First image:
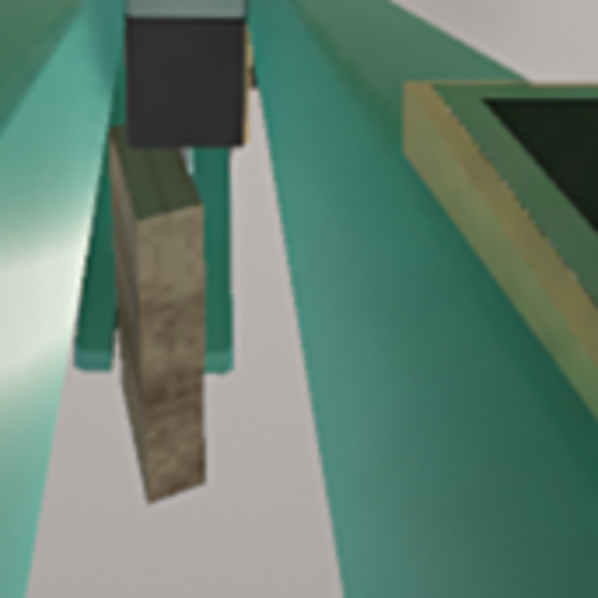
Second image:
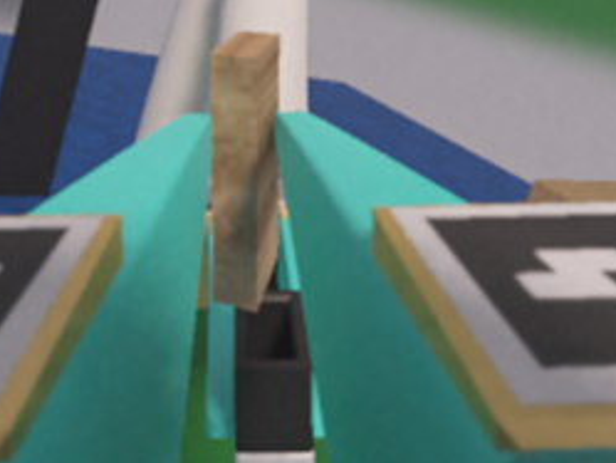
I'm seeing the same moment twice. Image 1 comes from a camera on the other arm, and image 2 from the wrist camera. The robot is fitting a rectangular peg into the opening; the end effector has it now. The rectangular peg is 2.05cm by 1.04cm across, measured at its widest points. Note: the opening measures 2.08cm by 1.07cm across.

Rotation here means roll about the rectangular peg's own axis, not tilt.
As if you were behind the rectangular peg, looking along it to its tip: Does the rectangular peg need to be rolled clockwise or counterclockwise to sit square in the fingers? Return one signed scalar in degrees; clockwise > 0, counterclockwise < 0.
-17
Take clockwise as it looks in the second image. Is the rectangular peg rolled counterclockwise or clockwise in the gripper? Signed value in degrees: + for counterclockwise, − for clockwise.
-17
